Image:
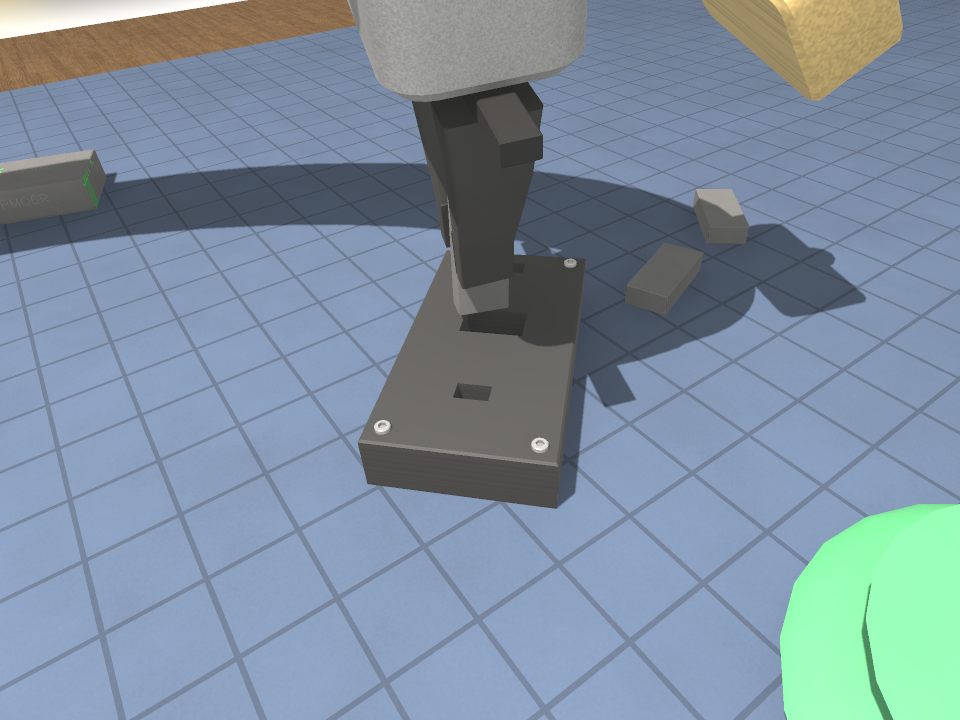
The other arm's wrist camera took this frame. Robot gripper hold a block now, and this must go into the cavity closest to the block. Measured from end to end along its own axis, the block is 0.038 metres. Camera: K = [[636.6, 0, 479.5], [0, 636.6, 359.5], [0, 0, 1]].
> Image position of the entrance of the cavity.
(493, 321)

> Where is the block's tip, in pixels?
(480, 305)

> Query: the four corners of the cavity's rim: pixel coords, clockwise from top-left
(467, 308), (527, 313), (522, 336), (459, 330)

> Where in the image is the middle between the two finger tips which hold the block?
(476, 254)

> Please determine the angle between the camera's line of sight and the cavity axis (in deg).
54

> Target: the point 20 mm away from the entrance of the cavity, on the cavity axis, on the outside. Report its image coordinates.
(492, 270)

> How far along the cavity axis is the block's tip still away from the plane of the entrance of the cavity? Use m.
0.0047 m

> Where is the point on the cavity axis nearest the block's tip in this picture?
(493, 310)

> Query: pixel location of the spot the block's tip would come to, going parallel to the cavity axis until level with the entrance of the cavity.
(481, 317)

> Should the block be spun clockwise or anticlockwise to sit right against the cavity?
clockwise

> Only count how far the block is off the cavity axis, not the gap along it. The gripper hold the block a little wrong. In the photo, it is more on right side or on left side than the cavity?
Left side

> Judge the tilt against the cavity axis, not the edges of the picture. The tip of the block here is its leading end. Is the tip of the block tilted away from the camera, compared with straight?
No

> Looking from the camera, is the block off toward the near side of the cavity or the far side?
Far side

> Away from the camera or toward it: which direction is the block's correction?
Toward the camera.

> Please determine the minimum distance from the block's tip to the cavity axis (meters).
0.0050
